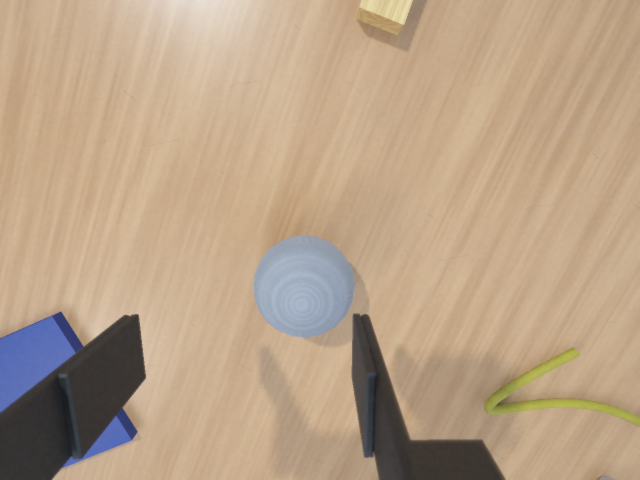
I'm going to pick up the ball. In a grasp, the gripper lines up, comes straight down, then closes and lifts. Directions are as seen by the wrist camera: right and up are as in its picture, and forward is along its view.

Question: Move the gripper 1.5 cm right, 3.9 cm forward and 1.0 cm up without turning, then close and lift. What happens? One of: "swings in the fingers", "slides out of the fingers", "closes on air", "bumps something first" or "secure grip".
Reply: slides out of the fingers

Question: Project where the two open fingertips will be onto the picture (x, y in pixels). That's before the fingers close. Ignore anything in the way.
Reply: (223, 295) and (378, 295)

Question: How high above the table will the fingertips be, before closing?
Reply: 3.9 cm

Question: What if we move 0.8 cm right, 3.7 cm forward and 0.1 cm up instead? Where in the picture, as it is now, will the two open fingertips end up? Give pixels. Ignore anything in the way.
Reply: (205, 318) and (362, 317)

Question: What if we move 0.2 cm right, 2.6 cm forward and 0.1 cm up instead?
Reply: (179, 323) and (350, 322)

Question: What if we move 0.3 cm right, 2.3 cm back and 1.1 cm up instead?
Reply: (109, 329) and (372, 328)

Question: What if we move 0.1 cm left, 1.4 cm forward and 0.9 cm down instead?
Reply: (159, 359) and (344, 358)
